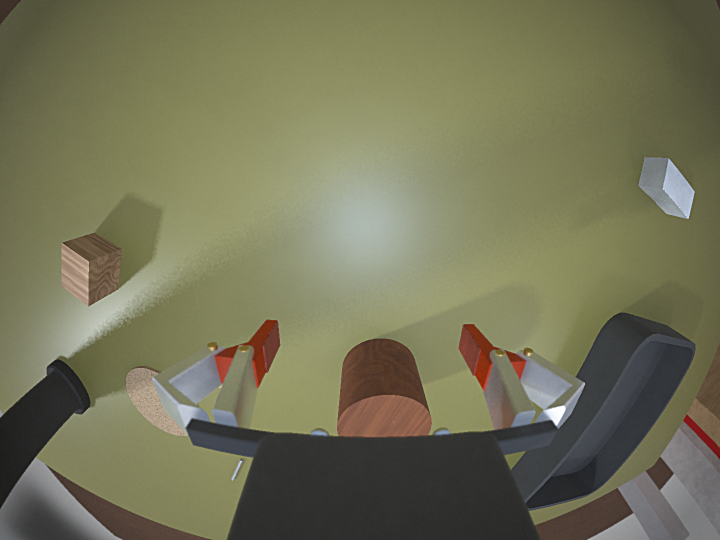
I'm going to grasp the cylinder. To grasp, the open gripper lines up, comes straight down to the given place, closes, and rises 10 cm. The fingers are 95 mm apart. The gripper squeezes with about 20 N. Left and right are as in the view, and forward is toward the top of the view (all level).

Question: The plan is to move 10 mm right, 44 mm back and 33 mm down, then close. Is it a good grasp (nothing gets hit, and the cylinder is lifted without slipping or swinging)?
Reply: No.

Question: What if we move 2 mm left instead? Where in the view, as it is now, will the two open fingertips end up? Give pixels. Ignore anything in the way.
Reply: (275, 332) and (456, 336)

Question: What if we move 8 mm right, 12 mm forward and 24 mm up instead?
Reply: (280, 335) and (495, 338)

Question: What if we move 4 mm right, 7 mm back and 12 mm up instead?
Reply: (282, 357) and (472, 359)

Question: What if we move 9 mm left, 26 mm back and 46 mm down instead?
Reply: (287, 332) and (424, 336)

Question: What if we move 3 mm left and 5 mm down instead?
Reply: (275, 327) and (451, 332)

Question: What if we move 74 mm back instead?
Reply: (295, 430) and (441, 432)

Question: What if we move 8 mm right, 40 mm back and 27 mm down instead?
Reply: (308, 367) and (451, 368)

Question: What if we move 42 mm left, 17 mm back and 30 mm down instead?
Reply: (233, 330) and (378, 338)
